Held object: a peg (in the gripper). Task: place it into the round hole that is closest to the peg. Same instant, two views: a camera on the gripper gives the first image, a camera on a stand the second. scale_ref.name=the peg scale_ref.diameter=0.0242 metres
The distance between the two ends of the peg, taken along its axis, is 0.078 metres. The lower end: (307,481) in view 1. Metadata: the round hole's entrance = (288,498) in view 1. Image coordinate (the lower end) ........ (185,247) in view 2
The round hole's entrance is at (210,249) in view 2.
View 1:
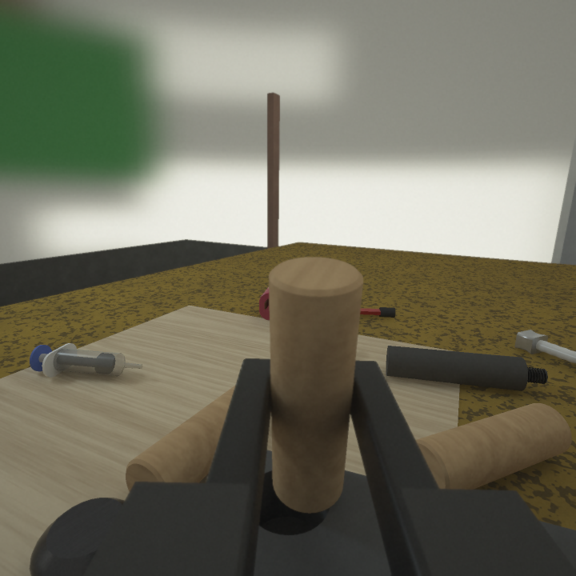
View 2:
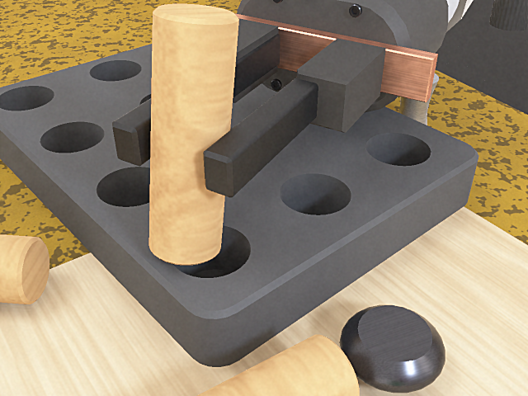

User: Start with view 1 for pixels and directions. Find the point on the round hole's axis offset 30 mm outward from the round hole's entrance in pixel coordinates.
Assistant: (289,418)

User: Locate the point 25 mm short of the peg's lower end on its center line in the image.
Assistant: (309,426)

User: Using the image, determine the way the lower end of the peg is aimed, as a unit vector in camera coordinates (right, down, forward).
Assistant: [0.00, 0.91, 0.42]

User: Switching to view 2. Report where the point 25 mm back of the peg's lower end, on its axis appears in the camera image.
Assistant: (188,181)

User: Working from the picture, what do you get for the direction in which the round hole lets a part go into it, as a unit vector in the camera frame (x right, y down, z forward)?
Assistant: [0.00, 0.81, 0.59]

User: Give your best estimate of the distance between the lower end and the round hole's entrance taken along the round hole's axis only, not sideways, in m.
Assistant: 0.0022 m

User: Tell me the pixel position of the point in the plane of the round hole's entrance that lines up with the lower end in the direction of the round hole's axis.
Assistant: (185,252)

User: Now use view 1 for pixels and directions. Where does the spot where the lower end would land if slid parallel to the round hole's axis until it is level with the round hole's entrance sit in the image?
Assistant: (307,486)

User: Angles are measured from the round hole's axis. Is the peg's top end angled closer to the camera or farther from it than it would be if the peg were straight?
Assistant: It's angled closer to the camera.

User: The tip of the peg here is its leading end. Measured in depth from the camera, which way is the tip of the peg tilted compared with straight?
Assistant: Away from the camera

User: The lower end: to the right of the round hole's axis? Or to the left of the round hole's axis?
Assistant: right

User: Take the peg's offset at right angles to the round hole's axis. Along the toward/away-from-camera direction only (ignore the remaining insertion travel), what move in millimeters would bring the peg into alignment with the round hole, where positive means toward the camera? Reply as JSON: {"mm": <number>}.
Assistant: {"mm": 5.4}

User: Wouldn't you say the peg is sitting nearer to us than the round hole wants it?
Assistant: No

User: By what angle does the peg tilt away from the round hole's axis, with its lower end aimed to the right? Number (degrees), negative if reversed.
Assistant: 0

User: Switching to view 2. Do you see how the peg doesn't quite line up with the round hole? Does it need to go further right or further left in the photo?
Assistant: It needs to go further right.

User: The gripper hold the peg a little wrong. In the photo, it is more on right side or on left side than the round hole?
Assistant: Left side
